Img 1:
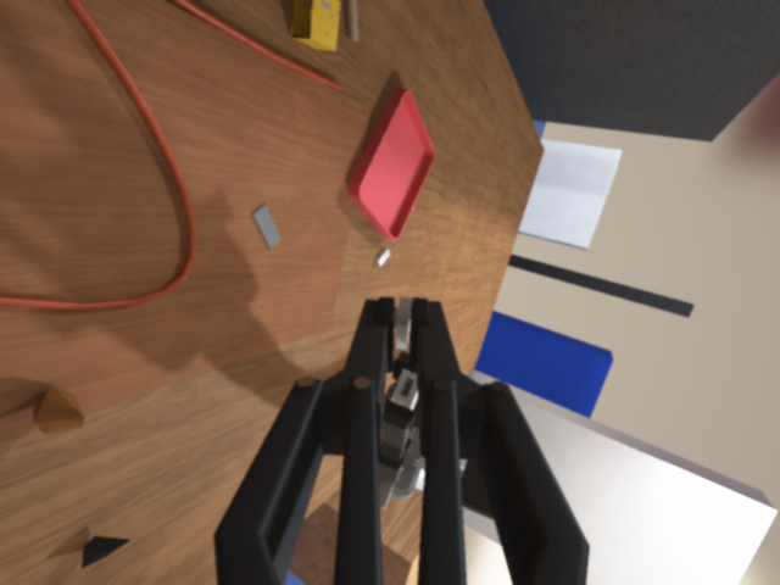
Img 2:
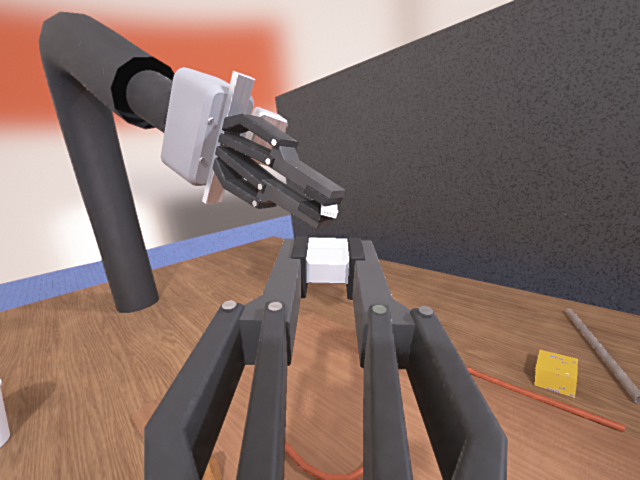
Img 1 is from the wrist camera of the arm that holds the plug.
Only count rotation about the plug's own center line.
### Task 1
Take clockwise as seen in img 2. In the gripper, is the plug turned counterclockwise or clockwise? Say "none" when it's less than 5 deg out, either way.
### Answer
Counterclockwise

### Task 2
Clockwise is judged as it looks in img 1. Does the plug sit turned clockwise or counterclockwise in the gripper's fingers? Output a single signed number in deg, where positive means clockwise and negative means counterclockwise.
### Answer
7

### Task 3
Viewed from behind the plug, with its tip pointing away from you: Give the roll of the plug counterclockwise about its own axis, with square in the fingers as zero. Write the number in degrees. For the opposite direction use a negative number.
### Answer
-7
